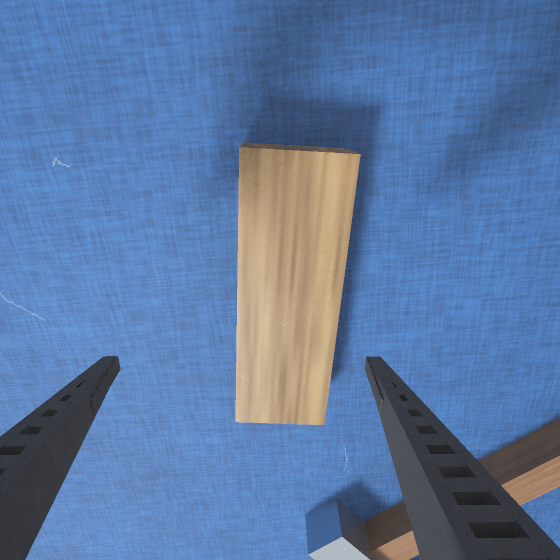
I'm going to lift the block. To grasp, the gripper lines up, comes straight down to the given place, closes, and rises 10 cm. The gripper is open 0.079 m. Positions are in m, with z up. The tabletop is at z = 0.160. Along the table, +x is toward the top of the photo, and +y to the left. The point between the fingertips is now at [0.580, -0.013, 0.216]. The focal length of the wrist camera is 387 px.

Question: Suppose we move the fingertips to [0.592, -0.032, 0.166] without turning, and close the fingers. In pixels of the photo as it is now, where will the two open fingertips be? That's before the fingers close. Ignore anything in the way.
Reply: [203, 270] and [386, 271]

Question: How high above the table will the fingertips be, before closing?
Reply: 0.006 m

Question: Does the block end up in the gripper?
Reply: Yes.
